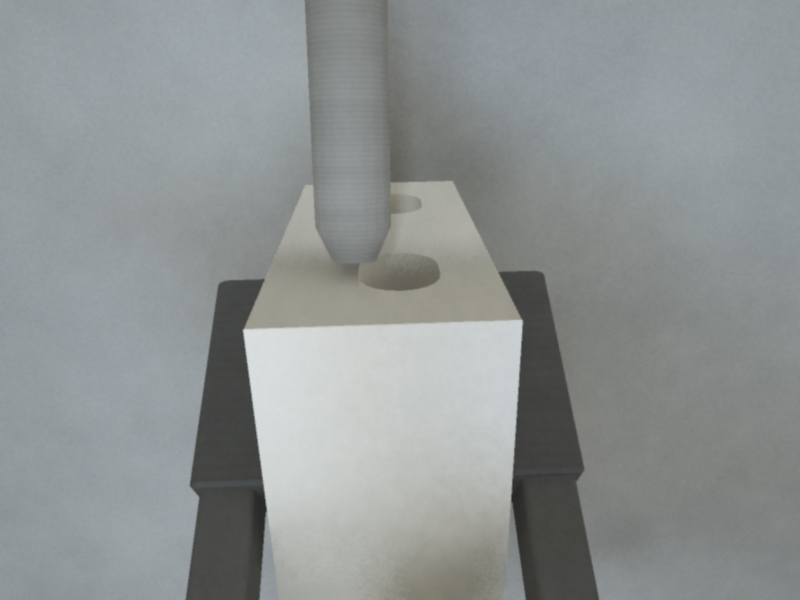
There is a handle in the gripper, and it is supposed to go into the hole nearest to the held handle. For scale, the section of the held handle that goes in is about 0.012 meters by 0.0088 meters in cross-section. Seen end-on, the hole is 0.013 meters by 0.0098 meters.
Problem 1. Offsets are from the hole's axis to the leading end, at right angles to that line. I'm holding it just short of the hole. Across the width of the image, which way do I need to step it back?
To the right.

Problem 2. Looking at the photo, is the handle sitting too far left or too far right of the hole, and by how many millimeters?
Too far left, 5 mm

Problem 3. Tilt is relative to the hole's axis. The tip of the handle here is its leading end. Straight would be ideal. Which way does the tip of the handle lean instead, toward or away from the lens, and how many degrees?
Toward the lens, 10°

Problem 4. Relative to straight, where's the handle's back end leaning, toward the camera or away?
It's leaning away from the camera.
